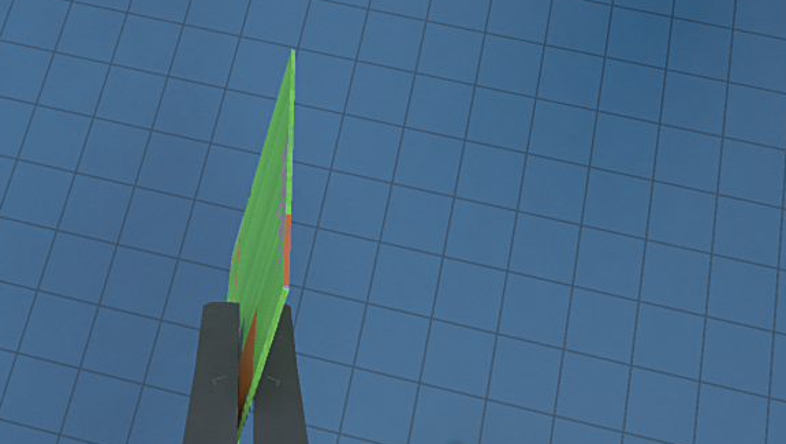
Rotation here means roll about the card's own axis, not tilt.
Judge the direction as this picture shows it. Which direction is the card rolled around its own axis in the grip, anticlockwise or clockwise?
clockwise
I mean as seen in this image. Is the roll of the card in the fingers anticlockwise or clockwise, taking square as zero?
clockwise
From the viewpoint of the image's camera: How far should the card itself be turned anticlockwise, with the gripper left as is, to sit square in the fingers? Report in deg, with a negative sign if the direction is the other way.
13
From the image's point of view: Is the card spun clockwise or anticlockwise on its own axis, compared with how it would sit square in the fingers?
clockwise
